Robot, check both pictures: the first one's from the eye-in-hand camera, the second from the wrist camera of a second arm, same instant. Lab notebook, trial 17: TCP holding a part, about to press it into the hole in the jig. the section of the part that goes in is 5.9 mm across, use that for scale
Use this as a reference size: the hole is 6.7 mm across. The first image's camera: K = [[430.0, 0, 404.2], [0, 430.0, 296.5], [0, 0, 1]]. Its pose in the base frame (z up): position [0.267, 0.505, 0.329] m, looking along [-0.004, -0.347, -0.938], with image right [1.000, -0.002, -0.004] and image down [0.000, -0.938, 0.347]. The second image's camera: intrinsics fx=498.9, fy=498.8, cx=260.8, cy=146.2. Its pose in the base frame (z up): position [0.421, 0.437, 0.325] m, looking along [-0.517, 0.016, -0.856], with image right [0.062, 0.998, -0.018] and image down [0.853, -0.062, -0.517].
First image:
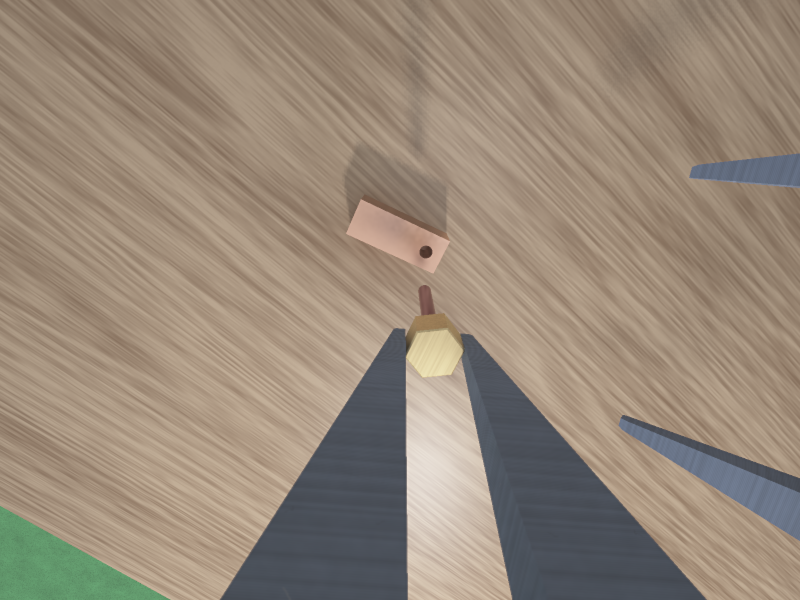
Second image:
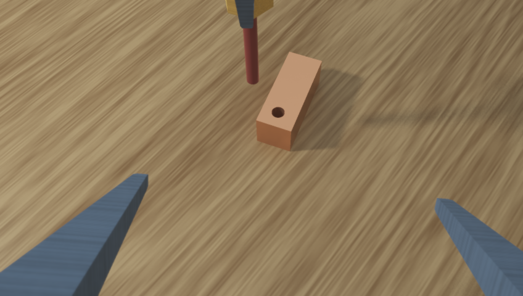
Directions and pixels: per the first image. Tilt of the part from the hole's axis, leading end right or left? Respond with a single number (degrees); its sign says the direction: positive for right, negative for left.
-1
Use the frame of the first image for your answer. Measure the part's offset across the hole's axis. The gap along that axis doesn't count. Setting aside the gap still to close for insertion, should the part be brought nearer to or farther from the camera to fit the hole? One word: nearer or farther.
nearer
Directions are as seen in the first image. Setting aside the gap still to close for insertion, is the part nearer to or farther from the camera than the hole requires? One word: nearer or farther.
farther
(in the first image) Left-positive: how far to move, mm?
-3 mm
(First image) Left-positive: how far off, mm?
3 mm
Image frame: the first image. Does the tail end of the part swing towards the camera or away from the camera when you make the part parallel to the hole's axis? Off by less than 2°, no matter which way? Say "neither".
neither
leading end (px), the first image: x=424, y=291
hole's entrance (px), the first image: x=425, y=252
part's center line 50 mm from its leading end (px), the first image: x=432, y=339
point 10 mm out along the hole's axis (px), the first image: x=426, y=257
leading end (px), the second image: x=252, y=79
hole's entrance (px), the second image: x=278, y=112
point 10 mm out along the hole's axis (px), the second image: x=278, y=100
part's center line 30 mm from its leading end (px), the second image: x=250, y=33
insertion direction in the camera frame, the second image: [0.02, 0.52, 0.86]
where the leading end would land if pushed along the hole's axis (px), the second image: x=254, y=111
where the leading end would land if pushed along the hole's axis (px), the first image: x=422, y=274
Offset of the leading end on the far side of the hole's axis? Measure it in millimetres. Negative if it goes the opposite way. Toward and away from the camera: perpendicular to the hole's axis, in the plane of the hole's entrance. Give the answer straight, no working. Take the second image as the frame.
1
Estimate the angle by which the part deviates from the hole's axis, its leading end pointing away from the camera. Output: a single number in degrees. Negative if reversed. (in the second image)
1
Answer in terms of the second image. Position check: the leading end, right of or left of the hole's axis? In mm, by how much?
left, 12 mm
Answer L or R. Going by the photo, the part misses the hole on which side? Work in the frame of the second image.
L
